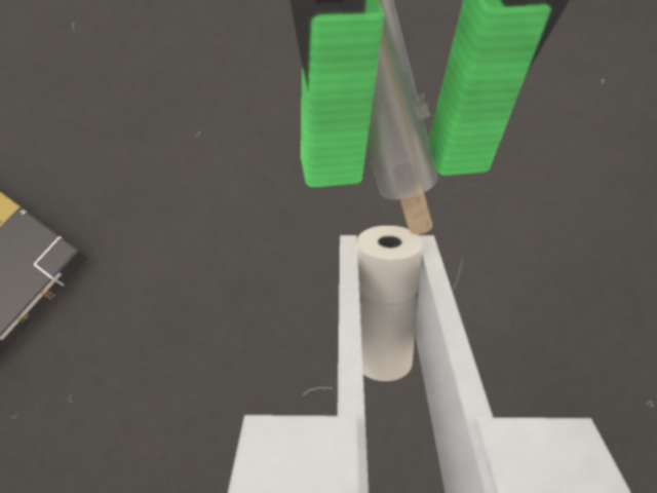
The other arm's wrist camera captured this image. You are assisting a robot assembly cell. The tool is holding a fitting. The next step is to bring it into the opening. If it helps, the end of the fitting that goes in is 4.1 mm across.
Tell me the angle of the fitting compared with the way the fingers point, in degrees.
31 degrees
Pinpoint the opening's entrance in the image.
(389, 241)
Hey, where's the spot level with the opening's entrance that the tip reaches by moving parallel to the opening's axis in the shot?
(418, 254)
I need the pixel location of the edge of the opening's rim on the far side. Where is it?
(390, 235)
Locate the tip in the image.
(420, 228)
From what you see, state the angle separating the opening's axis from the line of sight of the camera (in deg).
59 degrees
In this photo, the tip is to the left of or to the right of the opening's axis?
right
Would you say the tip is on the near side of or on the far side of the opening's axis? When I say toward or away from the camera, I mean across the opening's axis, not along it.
near side
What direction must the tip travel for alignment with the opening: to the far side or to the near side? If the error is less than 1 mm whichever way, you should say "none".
far side
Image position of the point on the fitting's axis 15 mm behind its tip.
(398, 150)
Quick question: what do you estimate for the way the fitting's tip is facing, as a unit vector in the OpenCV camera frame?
[0.32, 0.83, 0.47]
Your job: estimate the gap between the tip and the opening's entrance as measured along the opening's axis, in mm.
5.3 mm
